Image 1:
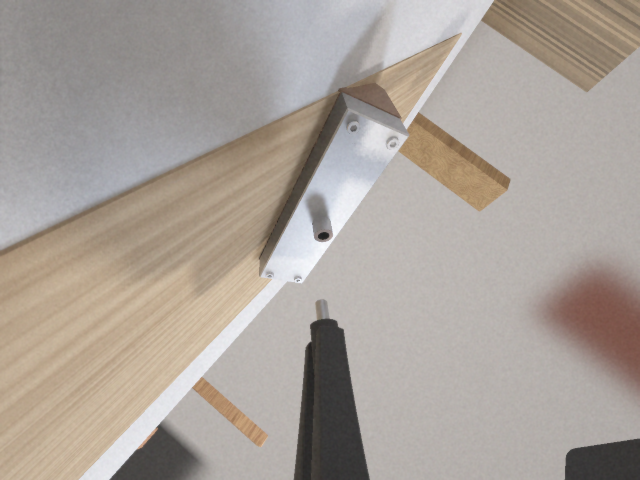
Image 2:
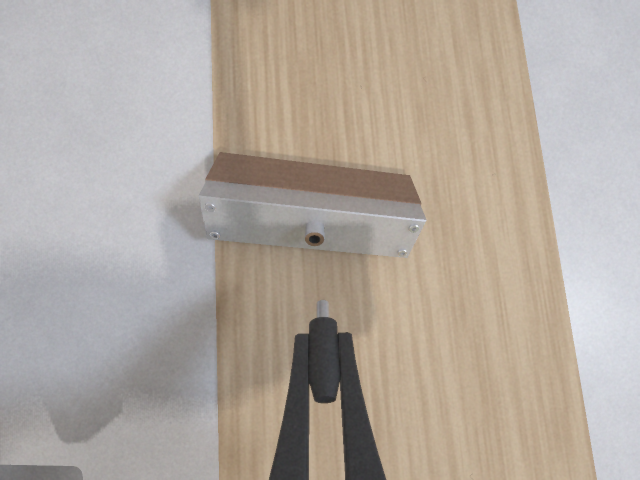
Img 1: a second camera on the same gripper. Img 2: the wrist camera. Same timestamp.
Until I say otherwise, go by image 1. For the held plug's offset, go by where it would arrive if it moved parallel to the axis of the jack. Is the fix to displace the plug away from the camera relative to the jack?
No
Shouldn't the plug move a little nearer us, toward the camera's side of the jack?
Yes
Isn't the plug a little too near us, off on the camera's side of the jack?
No
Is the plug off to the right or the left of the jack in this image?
The left
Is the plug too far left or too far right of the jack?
left
